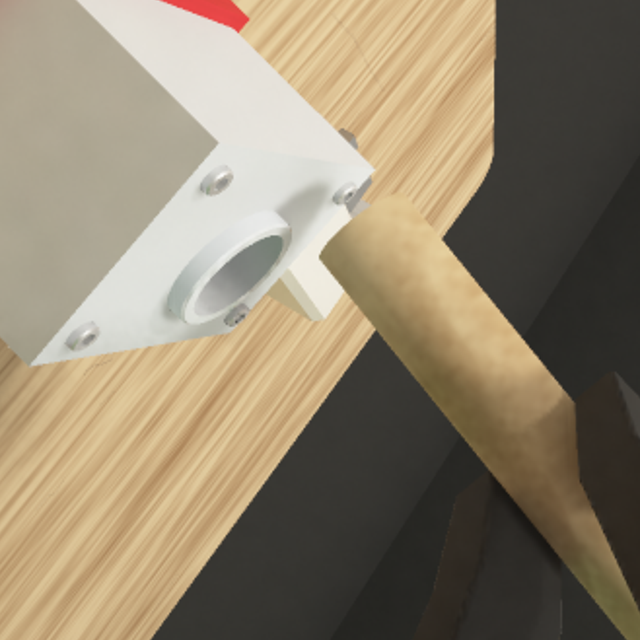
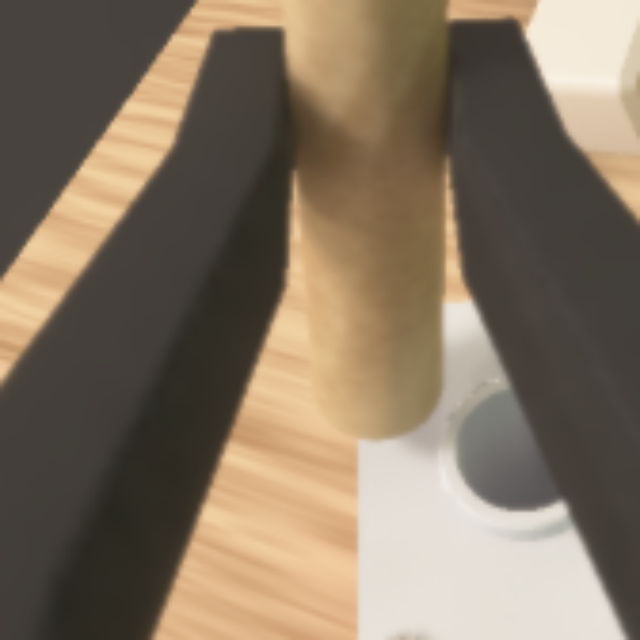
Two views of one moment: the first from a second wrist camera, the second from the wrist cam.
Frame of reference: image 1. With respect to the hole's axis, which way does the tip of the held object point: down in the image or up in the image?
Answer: Up
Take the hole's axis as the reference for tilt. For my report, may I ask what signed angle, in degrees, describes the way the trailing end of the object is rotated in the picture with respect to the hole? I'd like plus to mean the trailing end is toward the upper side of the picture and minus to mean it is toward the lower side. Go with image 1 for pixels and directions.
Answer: -6°
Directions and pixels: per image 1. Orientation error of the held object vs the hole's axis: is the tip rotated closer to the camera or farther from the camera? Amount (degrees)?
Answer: Closer, 3 degrees
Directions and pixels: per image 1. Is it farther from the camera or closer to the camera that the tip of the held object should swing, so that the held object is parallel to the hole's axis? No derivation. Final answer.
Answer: Farther
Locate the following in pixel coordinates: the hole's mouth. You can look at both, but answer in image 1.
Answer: (239, 276)
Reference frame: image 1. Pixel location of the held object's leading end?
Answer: (362, 227)
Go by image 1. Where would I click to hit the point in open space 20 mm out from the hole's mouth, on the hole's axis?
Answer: (330, 367)
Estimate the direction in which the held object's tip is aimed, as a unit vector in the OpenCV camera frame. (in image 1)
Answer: [-0.63, -0.77, 0.03]
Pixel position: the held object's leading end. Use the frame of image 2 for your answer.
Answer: (377, 381)
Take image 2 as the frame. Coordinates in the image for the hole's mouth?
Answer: (523, 447)
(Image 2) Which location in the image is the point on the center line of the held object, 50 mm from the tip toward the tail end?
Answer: (369, 113)
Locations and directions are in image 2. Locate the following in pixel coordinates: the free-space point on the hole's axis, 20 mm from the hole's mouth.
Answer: (510, 357)
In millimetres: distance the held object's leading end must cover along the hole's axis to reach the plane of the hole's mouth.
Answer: 7.3 mm
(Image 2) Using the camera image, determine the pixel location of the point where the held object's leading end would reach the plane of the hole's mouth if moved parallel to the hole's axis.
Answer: (385, 413)
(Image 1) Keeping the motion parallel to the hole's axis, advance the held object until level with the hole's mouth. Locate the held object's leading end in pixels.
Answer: (330, 194)
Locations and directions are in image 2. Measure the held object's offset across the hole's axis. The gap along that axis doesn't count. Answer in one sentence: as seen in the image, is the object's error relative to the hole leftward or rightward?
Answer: Its error is leftward.
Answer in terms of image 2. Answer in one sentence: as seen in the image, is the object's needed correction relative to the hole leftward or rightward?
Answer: Its needed correction is rightward.
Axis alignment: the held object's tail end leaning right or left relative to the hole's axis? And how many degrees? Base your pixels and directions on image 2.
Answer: Right, 7 degrees
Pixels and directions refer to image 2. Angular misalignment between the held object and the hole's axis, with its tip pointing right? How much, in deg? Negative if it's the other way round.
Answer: -7
